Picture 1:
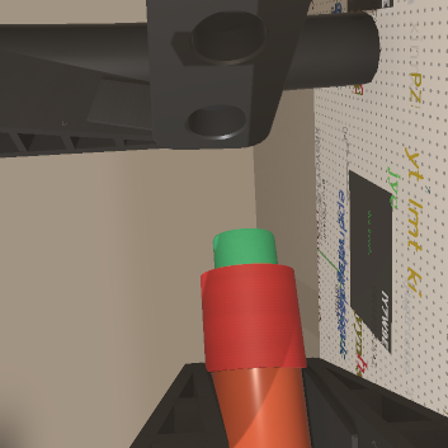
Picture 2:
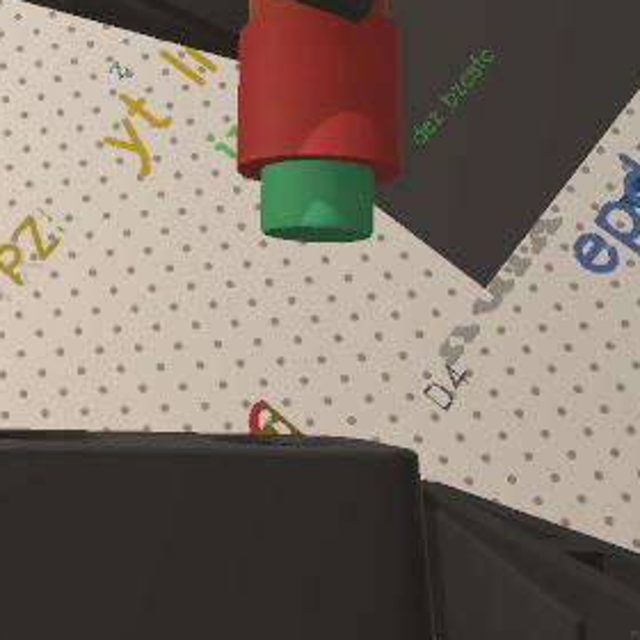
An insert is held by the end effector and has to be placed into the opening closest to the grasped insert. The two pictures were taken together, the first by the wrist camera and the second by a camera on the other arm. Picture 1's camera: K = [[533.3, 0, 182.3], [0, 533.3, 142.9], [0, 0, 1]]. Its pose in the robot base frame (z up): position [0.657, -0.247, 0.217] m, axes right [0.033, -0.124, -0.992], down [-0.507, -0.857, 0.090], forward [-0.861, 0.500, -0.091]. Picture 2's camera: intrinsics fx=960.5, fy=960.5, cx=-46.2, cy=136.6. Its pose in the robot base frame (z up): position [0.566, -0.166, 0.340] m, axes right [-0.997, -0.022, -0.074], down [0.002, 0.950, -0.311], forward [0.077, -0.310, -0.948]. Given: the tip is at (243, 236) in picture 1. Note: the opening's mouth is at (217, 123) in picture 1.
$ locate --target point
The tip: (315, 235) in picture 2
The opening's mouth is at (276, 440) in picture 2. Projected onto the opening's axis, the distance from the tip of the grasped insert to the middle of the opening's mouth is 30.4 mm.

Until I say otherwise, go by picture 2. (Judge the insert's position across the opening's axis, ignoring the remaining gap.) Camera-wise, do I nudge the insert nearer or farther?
nearer
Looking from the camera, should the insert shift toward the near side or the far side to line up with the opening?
Near side
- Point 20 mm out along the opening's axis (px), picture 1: (222, 187)
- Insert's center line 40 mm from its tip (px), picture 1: (259, 402)
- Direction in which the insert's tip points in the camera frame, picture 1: [-0.04, -0.90, 0.44]
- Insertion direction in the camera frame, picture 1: [-0.05, -0.86, 0.51]
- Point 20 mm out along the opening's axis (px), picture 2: (268, 299)
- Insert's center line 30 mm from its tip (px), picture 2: (316, 52)
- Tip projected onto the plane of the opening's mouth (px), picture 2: (330, 439)
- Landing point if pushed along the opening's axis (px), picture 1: (232, 139)
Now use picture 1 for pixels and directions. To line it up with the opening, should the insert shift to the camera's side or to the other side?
the camera's side
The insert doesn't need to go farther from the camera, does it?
No, it doesn't.
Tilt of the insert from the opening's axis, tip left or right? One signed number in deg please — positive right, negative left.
1
